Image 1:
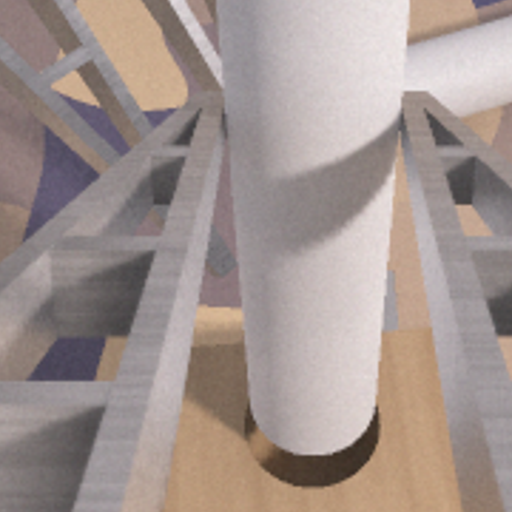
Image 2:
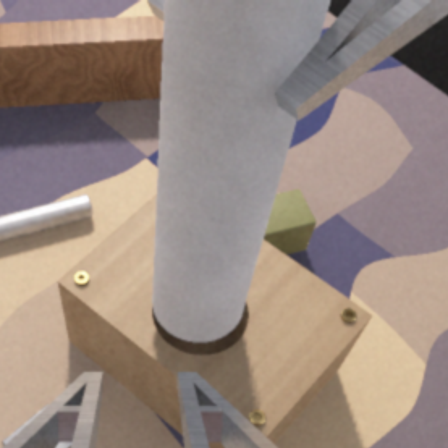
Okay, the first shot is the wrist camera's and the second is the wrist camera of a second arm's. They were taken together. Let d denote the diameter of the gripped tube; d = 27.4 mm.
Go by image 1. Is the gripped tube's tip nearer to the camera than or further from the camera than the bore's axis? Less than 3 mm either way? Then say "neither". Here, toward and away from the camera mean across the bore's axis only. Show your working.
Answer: Image 1: leading end at x=312, y=396, bore at x=312, y=422
Image 2: leading end at x=197, y=301, bore at x=200, y=312
Let g be the gap along the axis, d the offset away from image 1's camera, and s the offset to the right in image 1
s ≈ 0.1 mm
In image 1 it looks 5.5 mm out along the axis: 0.46 g + 0.89 d = 5.5
In image 2 it looks 2.9 mm out along the axis: 0.52 g - 0.68 d + 0.51 s = 2.9
Solving: g = 8.1 mm, d = 2.0 mm
=> neither
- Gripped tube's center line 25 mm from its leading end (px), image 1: x=312, y=334
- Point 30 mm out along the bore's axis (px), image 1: x=312, y=351
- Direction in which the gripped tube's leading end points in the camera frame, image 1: [0.00, 0.69, 0.73]
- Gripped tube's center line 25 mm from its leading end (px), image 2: x=205, y=251
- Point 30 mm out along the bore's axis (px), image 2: x=210, y=254
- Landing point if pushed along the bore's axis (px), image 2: x=195, y=315
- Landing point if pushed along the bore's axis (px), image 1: x=312, y=414
